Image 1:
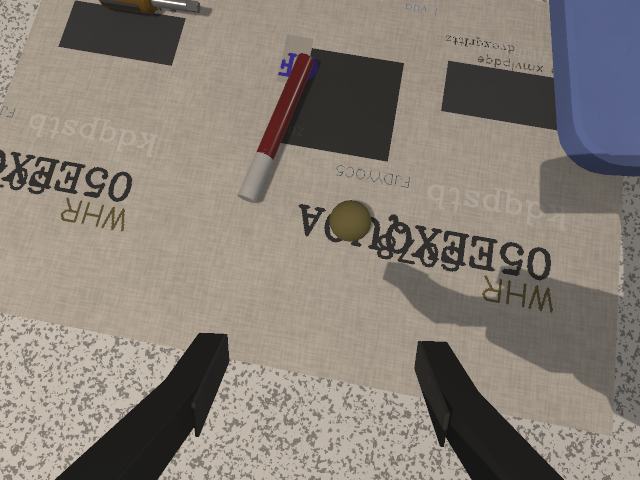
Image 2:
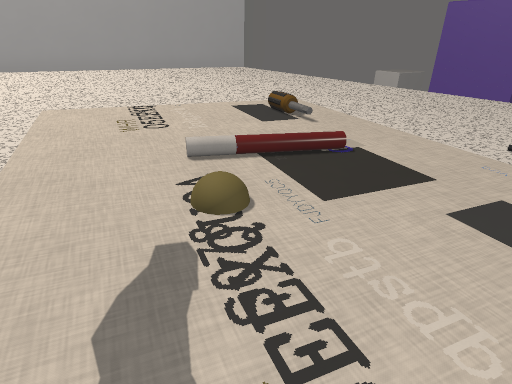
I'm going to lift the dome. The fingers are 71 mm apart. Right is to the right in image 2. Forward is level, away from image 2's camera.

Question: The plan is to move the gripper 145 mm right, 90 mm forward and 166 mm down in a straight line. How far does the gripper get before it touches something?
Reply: About 211 mm
